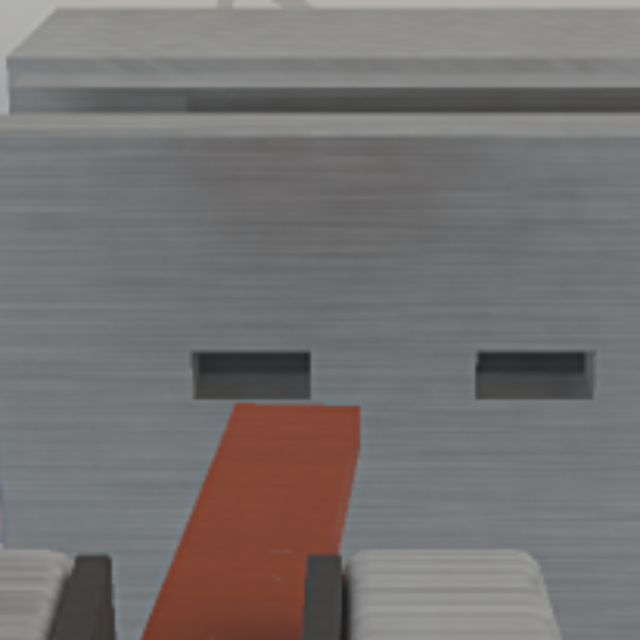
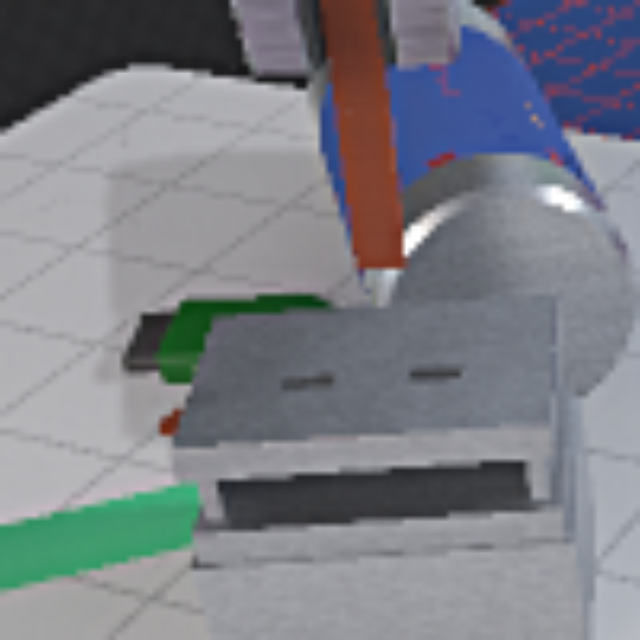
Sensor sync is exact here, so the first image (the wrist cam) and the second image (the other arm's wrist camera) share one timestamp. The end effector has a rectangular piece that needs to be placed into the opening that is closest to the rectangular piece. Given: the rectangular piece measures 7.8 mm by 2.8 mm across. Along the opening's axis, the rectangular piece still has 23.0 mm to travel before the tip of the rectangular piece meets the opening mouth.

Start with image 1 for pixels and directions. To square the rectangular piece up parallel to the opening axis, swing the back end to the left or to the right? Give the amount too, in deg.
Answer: Right, 3.9°
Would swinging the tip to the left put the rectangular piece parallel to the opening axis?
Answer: Yes
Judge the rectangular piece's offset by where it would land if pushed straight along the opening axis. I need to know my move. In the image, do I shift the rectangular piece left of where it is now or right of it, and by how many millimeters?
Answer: Left of it, 3.6 mm
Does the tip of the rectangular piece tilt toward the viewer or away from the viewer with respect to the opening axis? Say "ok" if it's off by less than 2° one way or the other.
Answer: ok
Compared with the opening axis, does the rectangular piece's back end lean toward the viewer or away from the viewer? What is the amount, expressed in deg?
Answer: Toward, 0.3°
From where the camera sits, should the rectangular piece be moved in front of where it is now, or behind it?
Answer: behind
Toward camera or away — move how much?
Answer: 5.3 mm away from the camera.
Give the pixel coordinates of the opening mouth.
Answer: (251, 375)
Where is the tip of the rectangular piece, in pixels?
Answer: (298, 424)
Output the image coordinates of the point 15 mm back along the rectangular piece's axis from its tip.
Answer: (270, 516)
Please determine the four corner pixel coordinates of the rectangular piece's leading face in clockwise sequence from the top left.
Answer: (235, 401), (360, 404), (360, 446), (236, 443)
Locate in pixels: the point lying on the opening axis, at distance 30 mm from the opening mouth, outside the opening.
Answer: (223, 539)
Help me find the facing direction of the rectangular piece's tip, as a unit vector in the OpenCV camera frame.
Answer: [0.07, -0.33, 0.94]
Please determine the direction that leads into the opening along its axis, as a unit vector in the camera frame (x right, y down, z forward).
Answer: [0.00, -0.34, 0.94]
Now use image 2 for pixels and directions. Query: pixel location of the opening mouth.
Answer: (435, 374)
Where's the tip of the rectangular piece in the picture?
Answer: (382, 265)
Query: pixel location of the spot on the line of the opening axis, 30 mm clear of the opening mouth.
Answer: (404, 209)
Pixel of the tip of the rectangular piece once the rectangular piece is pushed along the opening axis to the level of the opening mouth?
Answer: (406, 390)
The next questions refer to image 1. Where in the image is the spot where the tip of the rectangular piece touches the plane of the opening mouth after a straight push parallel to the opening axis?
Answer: (308, 314)
